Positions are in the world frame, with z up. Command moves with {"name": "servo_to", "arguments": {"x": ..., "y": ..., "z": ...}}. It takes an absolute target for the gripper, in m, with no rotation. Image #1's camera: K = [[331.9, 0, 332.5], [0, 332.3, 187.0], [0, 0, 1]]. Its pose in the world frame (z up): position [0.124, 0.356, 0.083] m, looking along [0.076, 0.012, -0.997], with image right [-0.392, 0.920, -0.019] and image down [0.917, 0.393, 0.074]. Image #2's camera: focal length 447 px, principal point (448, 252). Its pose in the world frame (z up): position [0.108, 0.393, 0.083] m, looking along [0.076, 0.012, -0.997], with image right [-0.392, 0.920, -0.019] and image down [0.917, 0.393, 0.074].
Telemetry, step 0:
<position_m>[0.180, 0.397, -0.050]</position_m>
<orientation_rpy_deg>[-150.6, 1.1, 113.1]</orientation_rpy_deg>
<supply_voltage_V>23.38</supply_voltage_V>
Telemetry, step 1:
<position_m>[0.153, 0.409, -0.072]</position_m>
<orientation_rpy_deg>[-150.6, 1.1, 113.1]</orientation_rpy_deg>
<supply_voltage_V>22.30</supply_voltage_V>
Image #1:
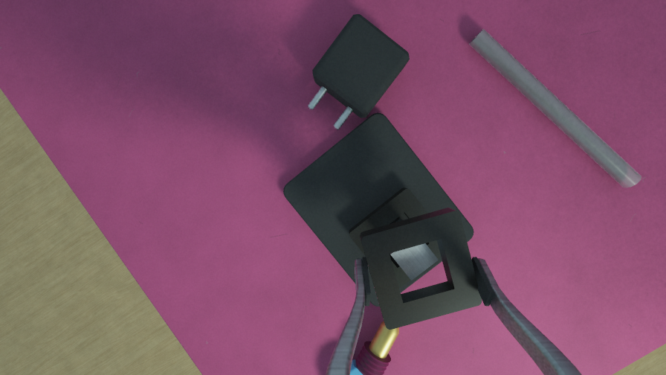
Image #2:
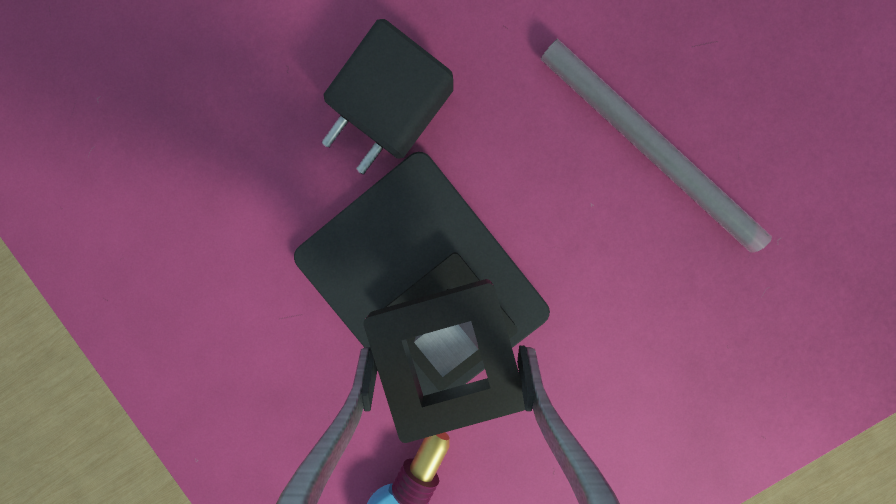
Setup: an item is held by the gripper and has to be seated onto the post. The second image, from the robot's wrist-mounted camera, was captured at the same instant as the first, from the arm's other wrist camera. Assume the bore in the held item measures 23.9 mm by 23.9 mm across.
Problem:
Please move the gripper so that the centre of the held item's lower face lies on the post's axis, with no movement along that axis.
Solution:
{"name": "servo_to", "arguments": {"x": 0.151, "y": 0.408, "z": -0.072}}
